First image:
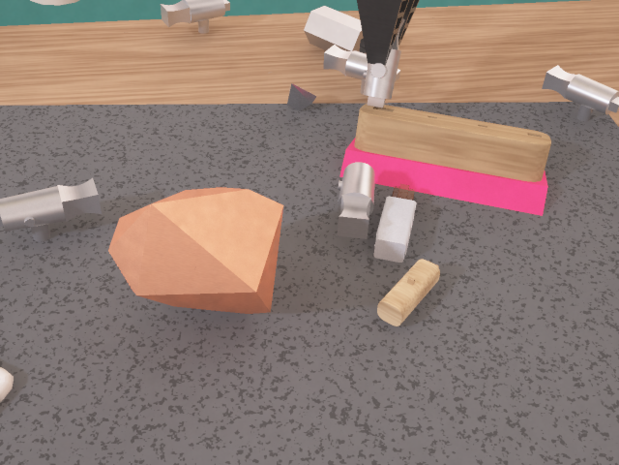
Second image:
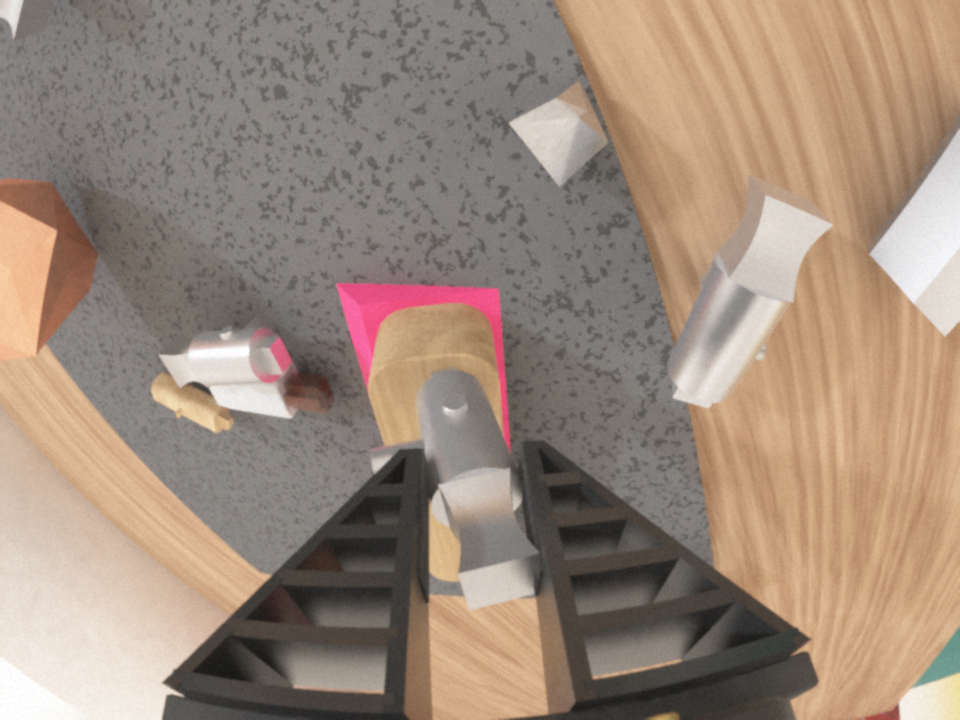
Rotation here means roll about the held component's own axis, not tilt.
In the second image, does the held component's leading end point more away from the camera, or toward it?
away
